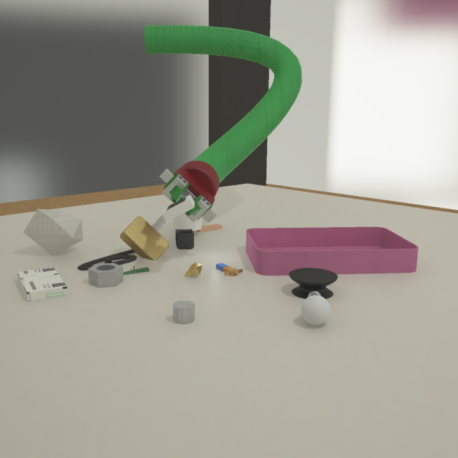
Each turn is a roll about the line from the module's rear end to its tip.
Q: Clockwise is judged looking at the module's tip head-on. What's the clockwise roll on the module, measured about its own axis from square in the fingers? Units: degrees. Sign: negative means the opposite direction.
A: +18.1
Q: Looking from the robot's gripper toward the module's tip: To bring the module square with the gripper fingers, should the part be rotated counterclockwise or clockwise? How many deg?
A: Clockwise, 18.1 degrees
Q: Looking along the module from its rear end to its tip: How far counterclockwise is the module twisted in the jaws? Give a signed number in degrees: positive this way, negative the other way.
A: +18.1
